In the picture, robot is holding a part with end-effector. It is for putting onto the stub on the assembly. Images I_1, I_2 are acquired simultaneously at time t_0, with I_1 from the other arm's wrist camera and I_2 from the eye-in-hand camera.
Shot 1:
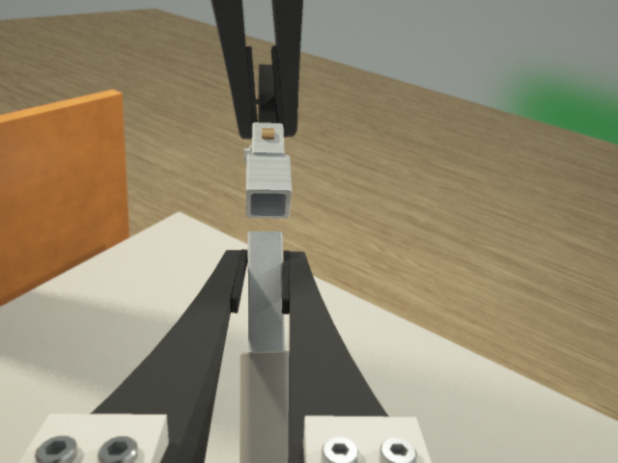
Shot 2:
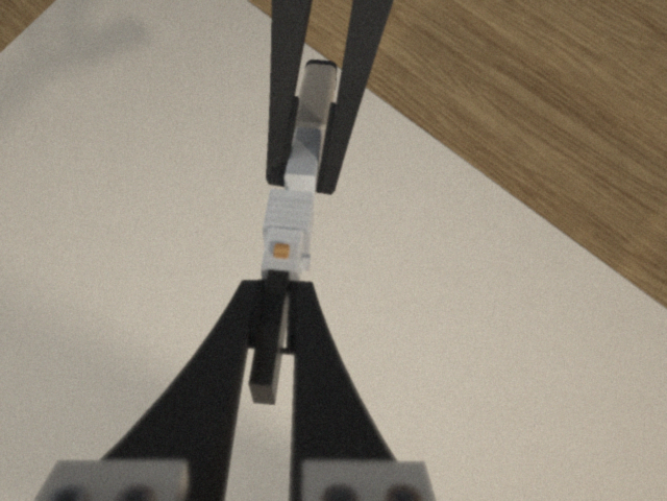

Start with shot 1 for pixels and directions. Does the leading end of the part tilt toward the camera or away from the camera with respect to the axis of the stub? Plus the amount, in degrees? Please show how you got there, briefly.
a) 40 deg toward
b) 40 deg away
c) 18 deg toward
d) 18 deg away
Leading end at [268, 205]
50 mm back along its center line: [266, 111]
If it were straight, that would be at [266, 84]
The difference has a component of 22.3 px away from the camera
At about 1.42 px/mm, that's 22.3 / 1.42 = 15.7 mm
Its back end leans asin(15.7 / 50) = 18° that way, so its leading end points toward the camera
Answer: c
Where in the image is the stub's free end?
[264, 236]
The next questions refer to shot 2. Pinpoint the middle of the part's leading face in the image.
[292, 203]
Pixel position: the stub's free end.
[299, 188]
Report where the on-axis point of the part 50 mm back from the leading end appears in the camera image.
[272, 330]
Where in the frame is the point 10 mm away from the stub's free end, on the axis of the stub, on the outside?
[297, 202]
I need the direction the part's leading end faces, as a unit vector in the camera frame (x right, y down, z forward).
[0.08, -0.83, 0.55]
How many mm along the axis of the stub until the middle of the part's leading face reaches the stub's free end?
11.7 mm
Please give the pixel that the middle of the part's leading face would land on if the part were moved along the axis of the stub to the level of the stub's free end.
[296, 186]
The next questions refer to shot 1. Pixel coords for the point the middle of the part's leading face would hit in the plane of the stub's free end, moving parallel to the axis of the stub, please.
[268, 236]
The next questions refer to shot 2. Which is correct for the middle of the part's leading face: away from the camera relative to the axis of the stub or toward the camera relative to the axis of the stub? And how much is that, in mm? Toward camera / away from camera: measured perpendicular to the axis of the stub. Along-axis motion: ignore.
toward, 0.2 mm
